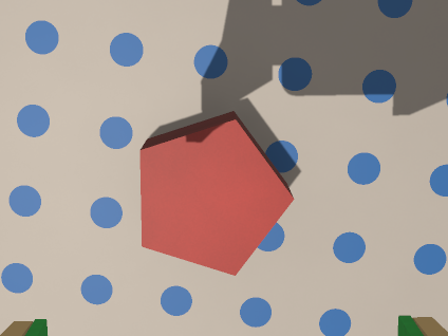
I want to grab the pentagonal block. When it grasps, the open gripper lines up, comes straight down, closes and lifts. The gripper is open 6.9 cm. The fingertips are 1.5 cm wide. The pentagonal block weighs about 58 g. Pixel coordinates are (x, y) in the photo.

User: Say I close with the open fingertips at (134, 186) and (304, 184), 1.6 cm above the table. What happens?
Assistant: It's held firmly, and lifts cleanly.
